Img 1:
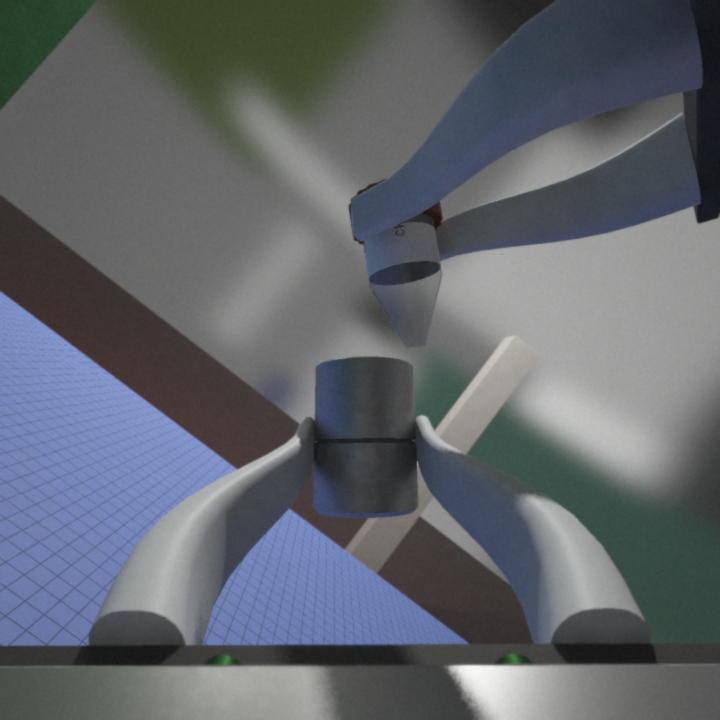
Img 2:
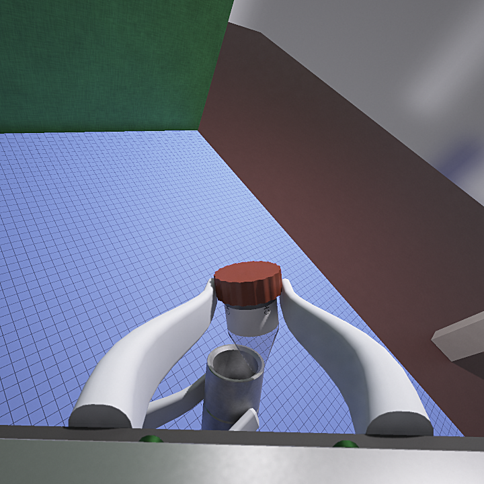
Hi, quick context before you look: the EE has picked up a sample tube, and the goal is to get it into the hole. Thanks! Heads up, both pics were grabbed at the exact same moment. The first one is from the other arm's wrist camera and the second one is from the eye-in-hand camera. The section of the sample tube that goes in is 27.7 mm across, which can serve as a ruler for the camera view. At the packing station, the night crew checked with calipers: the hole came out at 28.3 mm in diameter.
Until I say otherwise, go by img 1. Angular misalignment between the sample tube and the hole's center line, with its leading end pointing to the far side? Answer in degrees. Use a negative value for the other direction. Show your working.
Leading end at [416, 347]
30 mm back along its center line: [403, 269]
If it were straight, that would be at [413, 273]
The difference has a component of 5.7 px to the near side
At about 1.17 px/mm, that's 5.7 / 1.17 = 4.9 mm
Its rear end leans asin(4.9 / 30) = 9° that way, so its leading end points to the far side
=> 9
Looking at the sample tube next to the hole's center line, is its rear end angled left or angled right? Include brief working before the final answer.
Leading end at [416, 347]
30 mm back along its center line: [403, 269]
If it were straight, that would be at [413, 273]
The difference has a component of 9.8 px left
At about 2.61 px/mm, that's 9.8 / 2.61 = 3.8 mm
Its rear end leans asin(3.8 / 30) = 7° that way, so its leading end points right
=> Left
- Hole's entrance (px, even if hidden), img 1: [364, 367]
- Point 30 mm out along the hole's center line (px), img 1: [363, 292]
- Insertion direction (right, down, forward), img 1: [0.01, 0.97, -0.23]
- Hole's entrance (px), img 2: [235, 360]
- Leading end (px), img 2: [257, 369]
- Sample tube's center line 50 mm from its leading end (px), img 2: [248, 284]
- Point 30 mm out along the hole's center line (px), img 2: [240, 316]
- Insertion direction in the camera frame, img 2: [-0.10, 0.97, 0.20]
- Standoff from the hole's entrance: 7.5 mm
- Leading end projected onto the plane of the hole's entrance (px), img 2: [256, 380]
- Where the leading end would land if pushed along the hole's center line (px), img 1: [417, 366]
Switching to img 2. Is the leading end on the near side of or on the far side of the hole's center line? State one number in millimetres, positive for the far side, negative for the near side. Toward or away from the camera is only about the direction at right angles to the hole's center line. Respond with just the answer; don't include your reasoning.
-14.5
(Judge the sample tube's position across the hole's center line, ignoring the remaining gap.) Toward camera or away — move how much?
14.5 mm away from the camera.
